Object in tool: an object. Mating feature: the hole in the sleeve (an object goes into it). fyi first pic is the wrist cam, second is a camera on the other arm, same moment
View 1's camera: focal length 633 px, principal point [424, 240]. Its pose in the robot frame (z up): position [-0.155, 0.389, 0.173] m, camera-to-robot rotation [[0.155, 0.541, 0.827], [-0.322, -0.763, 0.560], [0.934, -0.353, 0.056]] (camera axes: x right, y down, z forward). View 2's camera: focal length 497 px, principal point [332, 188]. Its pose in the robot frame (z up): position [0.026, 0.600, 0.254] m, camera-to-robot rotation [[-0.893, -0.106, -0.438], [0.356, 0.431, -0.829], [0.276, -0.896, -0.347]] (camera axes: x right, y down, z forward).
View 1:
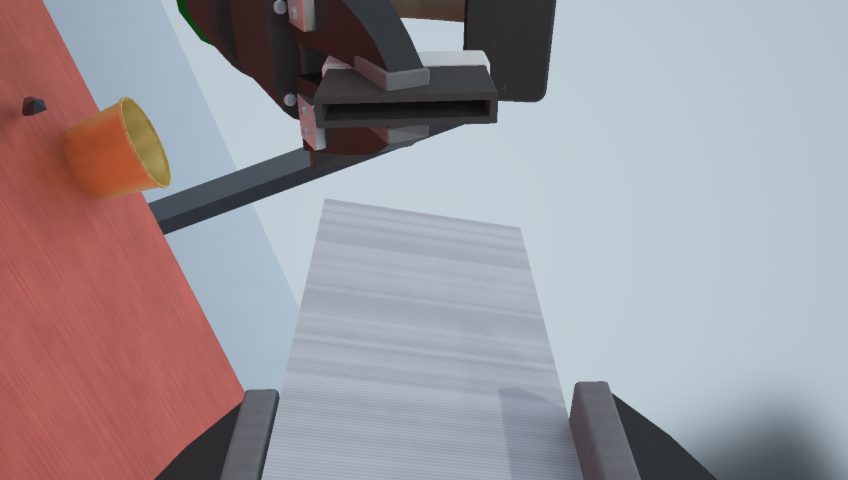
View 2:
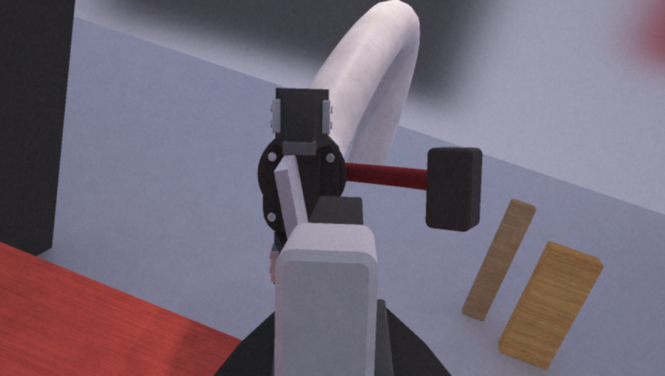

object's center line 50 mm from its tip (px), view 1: [426, 372]
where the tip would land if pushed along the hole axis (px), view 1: [419, 157]
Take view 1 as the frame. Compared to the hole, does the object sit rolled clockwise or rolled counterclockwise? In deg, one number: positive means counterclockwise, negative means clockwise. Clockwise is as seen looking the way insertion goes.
-12
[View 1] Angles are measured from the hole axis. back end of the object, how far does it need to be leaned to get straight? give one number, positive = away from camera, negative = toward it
-6°
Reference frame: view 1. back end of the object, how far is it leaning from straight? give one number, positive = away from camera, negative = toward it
+6°
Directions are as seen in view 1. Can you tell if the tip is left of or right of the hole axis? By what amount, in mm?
right, 3.6 mm
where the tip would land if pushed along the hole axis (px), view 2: [272, 295]
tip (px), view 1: [422, 219]
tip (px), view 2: [295, 246]
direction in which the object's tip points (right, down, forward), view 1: [-0.01, -0.56, 0.83]
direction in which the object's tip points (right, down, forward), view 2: [0.05, 0.14, -0.99]
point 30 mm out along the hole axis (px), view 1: [406, 146]
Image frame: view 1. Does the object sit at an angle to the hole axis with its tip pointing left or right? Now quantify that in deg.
right, 1°
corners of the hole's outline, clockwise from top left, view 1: [321, 104], [490, 99], [490, 116], [323, 120]
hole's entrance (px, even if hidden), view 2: [337, 313]
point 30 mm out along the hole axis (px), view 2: [341, 271]
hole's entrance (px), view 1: [406, 110]
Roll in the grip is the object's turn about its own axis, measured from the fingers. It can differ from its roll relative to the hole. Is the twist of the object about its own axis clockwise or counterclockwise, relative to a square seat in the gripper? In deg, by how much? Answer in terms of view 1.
clockwise, 12°
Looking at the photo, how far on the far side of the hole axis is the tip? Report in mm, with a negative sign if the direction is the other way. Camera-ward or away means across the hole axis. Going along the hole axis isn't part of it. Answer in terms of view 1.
14.5
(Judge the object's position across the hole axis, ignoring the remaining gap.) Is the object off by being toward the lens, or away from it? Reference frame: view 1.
Away from the lens, 14.5 mm.
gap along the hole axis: 41.0 mm
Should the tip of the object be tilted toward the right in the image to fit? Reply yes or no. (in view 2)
no
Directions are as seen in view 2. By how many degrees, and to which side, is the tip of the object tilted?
5° to the right
